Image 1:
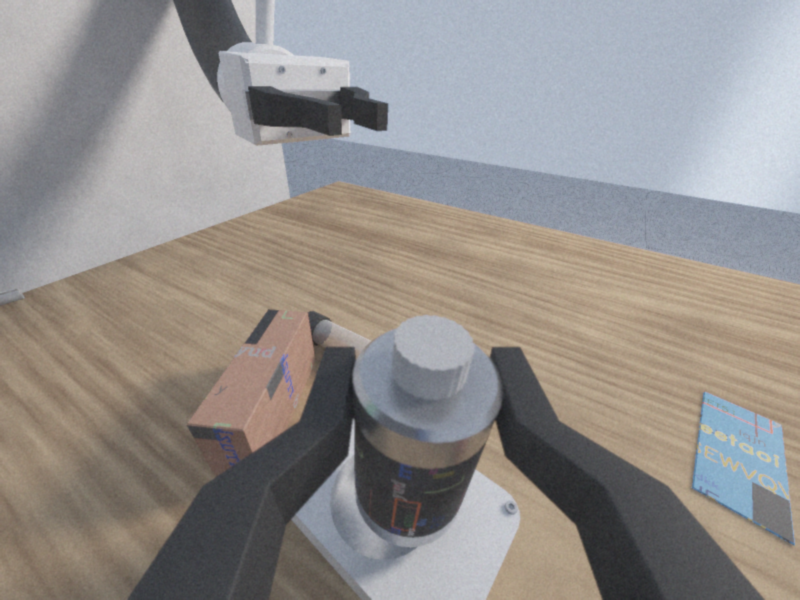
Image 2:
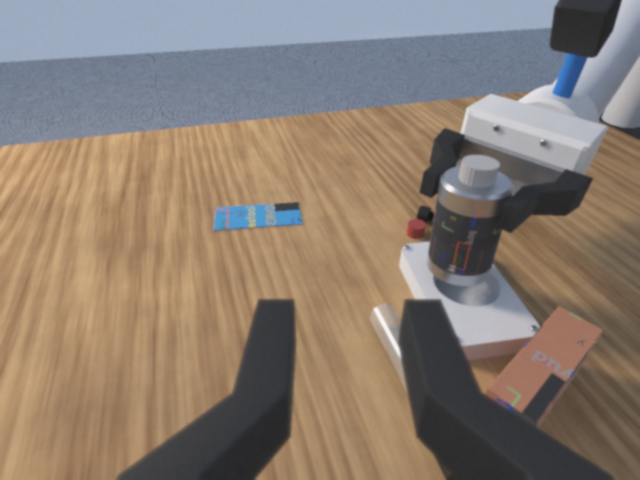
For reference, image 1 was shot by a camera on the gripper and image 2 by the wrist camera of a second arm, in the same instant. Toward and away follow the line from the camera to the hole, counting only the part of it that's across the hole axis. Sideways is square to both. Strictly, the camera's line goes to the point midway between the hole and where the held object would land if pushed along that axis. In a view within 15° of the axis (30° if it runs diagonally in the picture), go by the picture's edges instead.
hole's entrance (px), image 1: (385, 494)
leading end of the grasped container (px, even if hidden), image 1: (407, 486)
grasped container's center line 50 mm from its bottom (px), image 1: (420, 415)
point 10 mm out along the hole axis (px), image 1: (385, 482)
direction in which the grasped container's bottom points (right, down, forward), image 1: [-0.07, 0.81, 0.58]
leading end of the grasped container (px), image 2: (457, 267)
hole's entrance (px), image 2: (466, 282)
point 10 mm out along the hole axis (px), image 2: (469, 272)
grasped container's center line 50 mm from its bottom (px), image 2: (470, 210)
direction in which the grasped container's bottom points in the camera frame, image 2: [0.02, 0.81, 0.58]
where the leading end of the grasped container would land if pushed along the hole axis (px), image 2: (455, 276)
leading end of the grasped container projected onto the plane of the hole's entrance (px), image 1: (406, 496)

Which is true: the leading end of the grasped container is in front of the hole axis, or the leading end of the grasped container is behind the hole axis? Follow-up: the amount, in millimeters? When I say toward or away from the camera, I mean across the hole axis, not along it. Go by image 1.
0 mm

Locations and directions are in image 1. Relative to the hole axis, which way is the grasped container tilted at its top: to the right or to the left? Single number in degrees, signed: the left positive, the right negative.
-3

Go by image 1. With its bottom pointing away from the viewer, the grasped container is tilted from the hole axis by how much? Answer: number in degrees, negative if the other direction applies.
0

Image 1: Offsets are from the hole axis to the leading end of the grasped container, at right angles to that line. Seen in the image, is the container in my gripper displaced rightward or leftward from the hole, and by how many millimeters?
Rightward, 10 mm

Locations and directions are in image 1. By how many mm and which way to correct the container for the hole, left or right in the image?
10 mm left
